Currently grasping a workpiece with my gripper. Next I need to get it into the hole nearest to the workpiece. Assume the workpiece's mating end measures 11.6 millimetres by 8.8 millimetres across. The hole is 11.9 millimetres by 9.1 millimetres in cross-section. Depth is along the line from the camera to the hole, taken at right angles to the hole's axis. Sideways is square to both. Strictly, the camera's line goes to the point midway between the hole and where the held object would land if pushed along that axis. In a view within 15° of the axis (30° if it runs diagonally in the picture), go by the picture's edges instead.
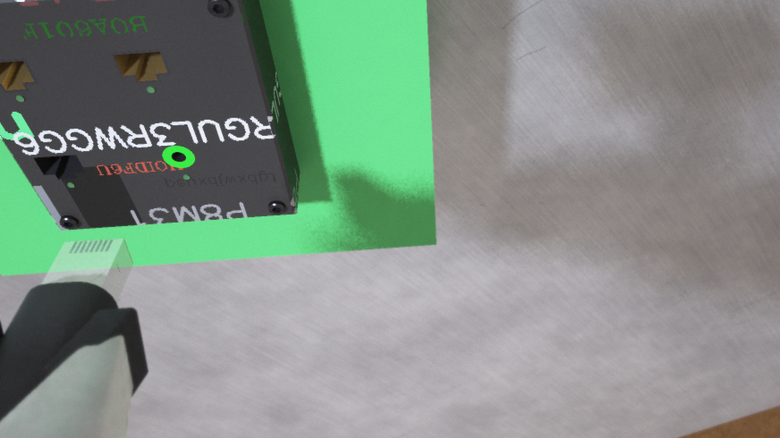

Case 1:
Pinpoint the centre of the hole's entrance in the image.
(140, 64)

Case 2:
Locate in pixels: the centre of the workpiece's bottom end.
(100, 252)

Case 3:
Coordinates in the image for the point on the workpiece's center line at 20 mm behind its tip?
(64, 324)

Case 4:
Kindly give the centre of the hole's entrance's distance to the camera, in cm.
21.2 cm

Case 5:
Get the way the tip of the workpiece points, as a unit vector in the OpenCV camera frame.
[-0.03, -0.60, 0.80]

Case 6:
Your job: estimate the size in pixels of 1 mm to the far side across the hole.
2.9

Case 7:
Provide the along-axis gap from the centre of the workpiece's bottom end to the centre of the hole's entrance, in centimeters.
6.54

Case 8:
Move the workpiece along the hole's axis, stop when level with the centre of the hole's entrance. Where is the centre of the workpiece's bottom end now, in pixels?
(156, 49)

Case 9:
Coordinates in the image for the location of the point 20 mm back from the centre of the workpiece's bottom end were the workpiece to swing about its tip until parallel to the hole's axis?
(75, 339)

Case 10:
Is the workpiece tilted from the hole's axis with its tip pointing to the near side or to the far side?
far side

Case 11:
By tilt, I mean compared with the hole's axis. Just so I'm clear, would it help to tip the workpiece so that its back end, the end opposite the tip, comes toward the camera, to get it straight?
No

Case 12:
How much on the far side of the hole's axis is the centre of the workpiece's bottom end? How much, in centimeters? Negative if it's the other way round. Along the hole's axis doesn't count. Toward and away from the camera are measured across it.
-0.61

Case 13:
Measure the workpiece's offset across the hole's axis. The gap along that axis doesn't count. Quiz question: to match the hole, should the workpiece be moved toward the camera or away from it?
Away from it

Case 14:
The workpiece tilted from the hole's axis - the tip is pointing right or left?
right

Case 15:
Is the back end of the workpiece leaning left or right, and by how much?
Left, 7.1°

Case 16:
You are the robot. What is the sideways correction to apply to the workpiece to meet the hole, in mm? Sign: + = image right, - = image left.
-2.7 mm

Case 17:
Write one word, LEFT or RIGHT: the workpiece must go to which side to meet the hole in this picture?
LEFT
